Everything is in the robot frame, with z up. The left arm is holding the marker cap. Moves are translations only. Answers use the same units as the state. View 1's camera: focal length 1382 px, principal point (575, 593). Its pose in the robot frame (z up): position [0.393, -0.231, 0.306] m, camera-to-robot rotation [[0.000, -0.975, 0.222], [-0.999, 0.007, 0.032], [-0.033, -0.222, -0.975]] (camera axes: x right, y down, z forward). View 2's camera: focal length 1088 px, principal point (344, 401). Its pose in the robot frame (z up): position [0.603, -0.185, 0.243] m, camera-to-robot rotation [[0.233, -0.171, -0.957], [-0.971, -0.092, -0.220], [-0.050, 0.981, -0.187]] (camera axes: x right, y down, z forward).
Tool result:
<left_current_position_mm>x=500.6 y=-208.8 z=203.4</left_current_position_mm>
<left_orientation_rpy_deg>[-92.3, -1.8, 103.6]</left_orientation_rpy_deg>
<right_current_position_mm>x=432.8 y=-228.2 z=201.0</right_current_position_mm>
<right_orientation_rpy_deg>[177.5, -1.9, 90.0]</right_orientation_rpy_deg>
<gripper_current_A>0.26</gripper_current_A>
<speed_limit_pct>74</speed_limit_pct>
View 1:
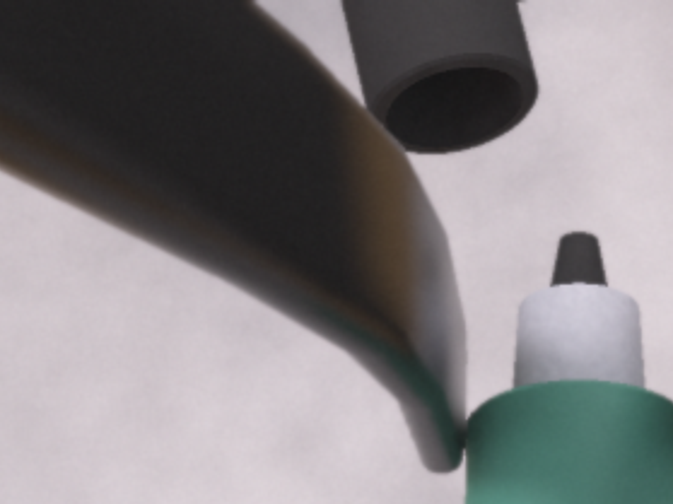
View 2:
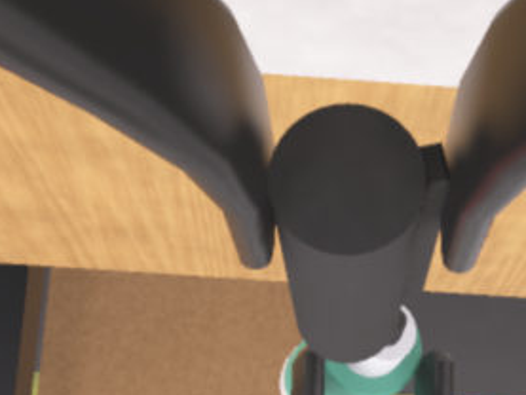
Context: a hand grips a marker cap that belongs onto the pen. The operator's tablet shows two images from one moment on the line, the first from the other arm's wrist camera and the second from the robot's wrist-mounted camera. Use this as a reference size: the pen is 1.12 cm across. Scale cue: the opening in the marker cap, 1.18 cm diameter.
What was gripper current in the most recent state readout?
0.26 A
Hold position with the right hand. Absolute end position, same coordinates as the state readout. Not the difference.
x=432.8 y=-228.2 z=201.0
